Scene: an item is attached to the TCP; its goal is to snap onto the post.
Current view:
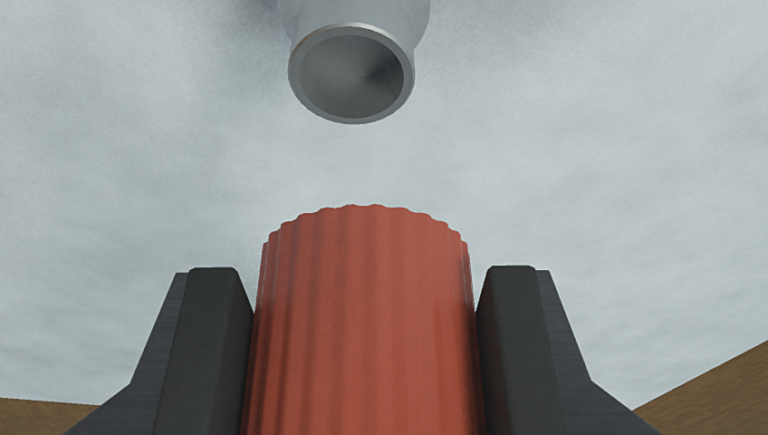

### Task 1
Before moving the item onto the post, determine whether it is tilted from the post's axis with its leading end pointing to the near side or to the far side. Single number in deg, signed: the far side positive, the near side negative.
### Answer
-4

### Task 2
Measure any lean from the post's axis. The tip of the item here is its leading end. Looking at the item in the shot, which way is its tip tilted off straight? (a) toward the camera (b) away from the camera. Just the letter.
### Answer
a

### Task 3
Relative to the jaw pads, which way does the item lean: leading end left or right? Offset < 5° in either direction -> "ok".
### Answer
ok

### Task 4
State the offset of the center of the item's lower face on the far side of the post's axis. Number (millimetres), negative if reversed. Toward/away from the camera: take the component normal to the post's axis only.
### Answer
-2.1

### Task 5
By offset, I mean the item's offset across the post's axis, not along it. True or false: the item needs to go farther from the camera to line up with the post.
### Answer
True

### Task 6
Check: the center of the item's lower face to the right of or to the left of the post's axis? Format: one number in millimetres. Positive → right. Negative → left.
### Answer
3.1

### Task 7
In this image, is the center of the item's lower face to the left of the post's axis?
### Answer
no

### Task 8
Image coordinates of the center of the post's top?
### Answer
x=351, y=79

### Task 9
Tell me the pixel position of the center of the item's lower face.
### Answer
x=366, y=261

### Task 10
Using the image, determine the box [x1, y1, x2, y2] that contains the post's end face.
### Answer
[290, 26, 412, 124]

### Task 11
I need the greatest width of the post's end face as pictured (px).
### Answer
123

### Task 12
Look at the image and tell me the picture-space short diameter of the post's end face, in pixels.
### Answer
97

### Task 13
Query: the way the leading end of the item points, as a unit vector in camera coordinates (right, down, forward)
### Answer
[-0.01, -0.85, 0.53]

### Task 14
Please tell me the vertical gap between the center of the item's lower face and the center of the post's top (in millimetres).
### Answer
41.7

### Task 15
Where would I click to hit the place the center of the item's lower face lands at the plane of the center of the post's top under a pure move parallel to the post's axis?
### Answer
x=368, y=71

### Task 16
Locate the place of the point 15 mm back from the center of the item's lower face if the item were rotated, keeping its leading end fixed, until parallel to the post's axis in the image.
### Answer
x=364, y=361

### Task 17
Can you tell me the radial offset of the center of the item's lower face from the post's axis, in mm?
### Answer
3.8
